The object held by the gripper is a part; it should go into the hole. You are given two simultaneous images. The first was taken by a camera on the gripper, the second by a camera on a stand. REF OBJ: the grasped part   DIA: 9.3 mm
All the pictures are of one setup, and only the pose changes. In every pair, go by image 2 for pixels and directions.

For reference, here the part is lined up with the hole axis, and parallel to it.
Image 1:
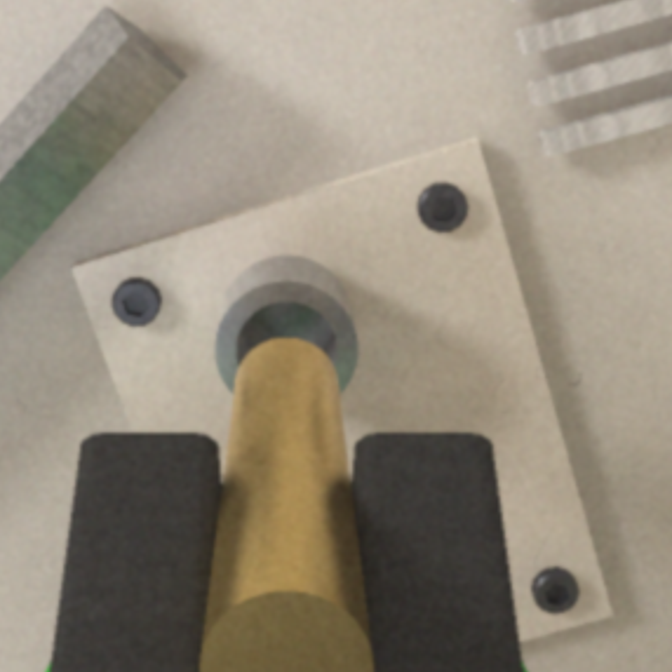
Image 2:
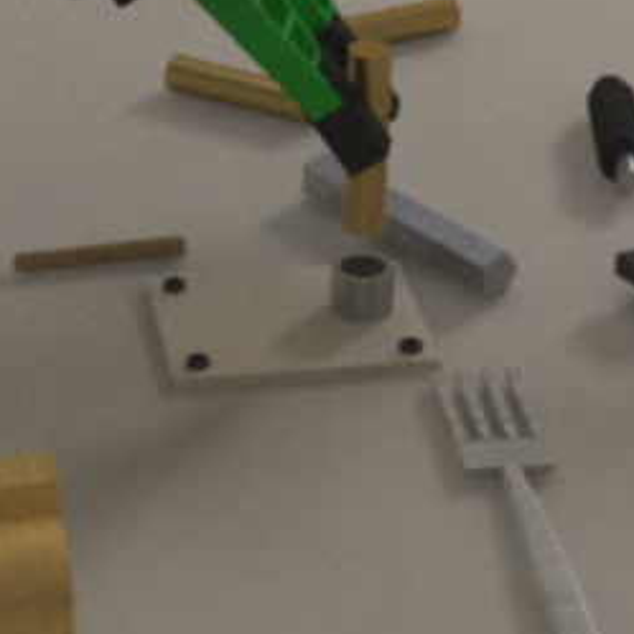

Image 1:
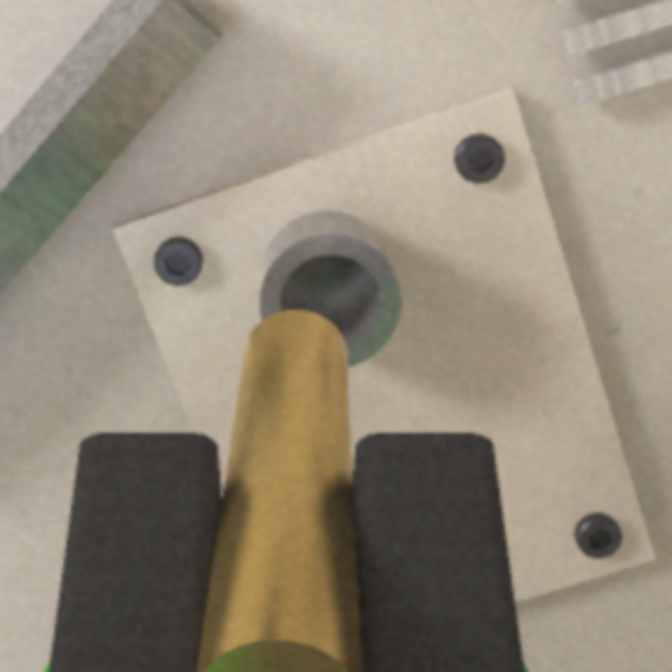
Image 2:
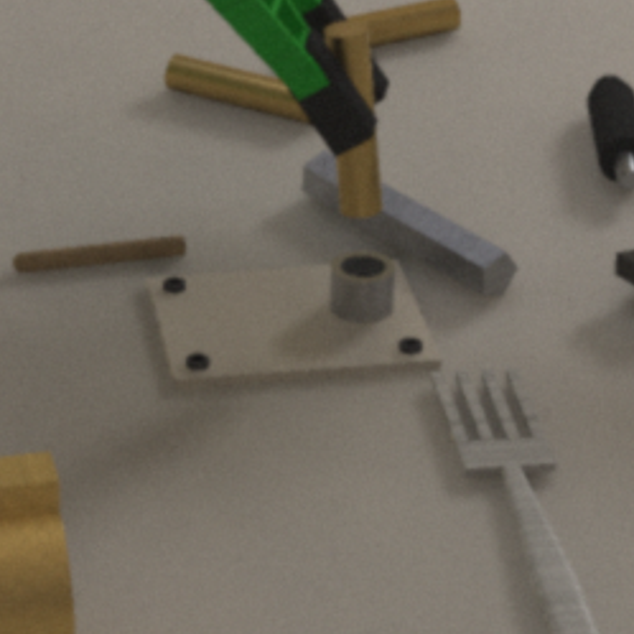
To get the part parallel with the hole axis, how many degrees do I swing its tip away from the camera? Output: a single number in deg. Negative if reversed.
+3
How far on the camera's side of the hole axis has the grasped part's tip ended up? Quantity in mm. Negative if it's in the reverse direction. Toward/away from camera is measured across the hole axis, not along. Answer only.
-4
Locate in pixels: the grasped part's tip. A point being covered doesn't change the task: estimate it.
(361, 208)
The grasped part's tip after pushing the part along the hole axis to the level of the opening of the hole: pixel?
(360, 258)
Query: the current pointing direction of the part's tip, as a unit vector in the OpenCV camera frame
[0.10, 0.90, 0.43]

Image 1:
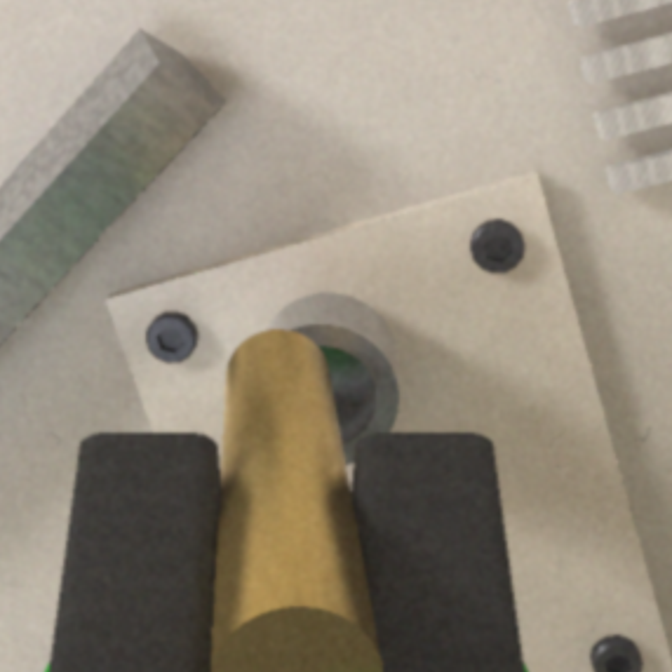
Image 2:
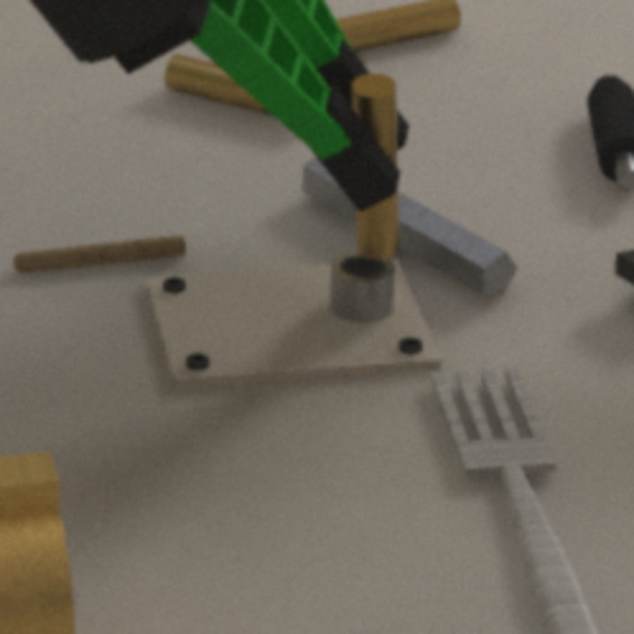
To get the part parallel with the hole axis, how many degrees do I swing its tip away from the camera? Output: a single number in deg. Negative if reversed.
-7
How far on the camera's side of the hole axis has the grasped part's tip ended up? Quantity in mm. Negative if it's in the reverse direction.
-4
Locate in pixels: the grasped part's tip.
(378, 247)
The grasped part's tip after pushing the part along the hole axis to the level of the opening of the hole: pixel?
(377, 259)
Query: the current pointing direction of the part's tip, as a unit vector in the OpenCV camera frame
[0.05, 0.81, 0.58]

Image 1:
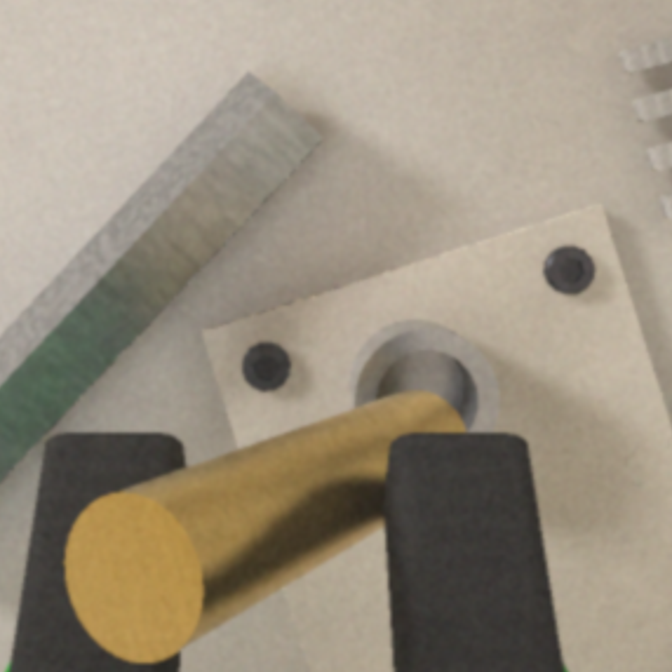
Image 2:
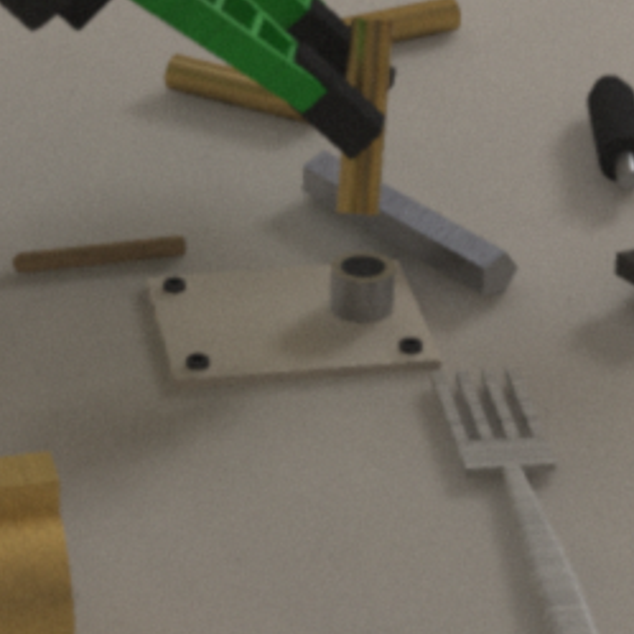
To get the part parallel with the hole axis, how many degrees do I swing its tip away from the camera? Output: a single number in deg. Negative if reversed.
+28
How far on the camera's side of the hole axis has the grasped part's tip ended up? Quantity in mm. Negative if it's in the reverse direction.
-2
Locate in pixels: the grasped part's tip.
(357, 214)
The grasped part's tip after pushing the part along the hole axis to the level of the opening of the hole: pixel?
(356, 260)
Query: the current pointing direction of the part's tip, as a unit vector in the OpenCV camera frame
[-0.08, 1.00, 0.01]

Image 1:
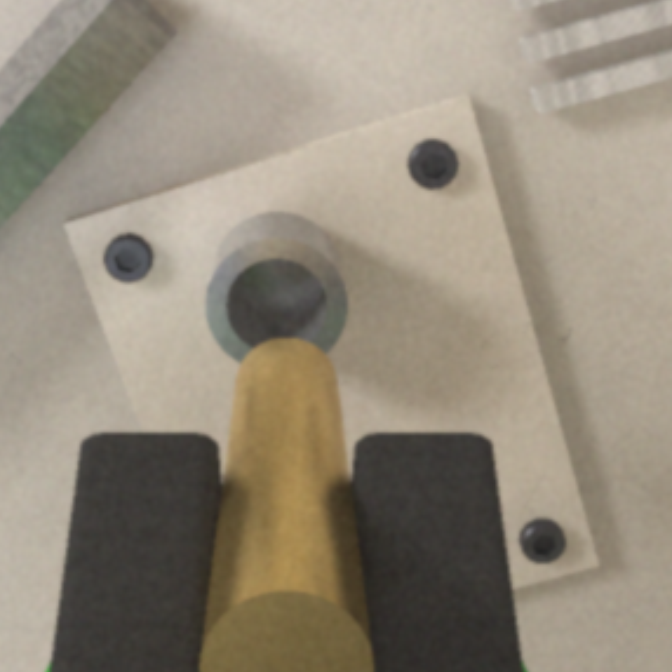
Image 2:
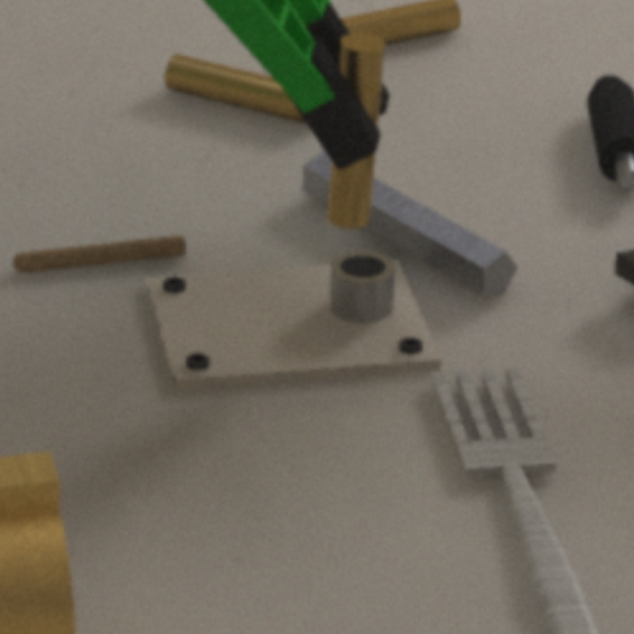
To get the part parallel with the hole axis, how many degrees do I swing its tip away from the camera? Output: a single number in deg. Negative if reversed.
0
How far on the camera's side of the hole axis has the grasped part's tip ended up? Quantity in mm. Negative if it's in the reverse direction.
+1
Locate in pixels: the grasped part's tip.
(348, 218)
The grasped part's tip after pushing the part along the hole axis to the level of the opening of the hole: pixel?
(347, 267)
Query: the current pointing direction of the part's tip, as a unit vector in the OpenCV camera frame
[-0.05, 0.87, 0.49]

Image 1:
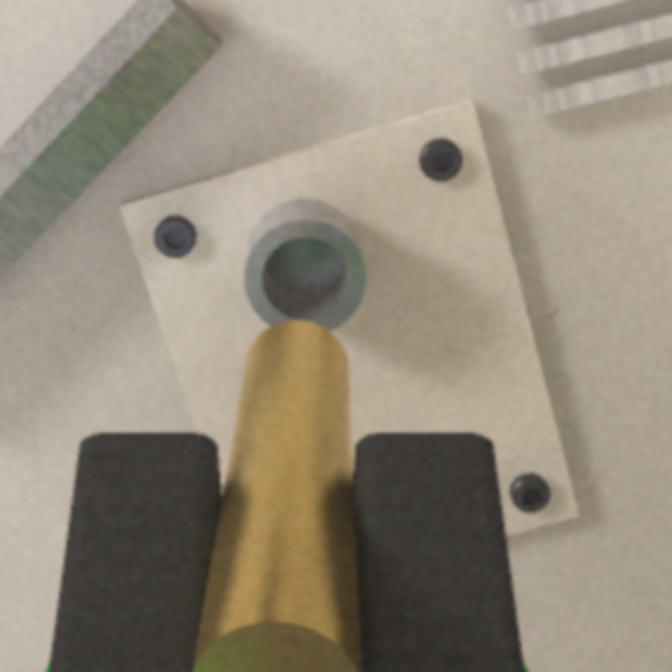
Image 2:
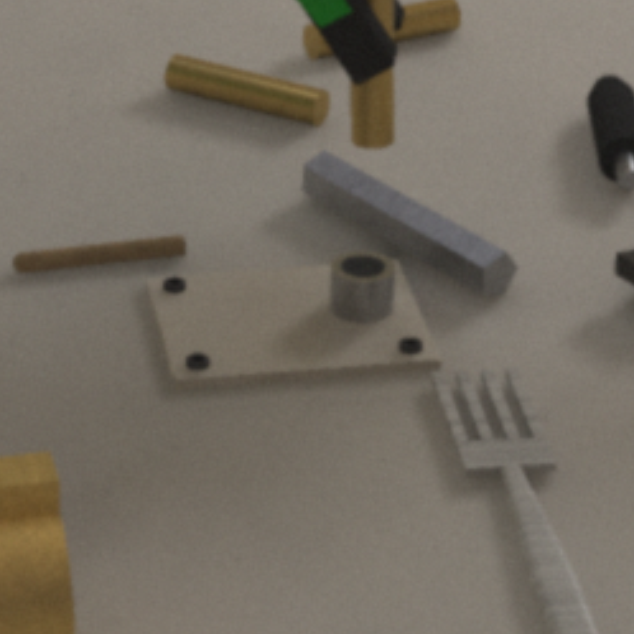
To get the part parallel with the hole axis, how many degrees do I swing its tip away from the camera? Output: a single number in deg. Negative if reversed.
+2
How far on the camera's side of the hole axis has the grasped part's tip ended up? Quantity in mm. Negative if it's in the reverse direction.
-1
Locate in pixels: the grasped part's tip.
(372, 140)
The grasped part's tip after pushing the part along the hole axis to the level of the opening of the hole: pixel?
(368, 264)
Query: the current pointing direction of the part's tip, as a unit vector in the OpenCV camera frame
[0.03, 0.90, 0.44]
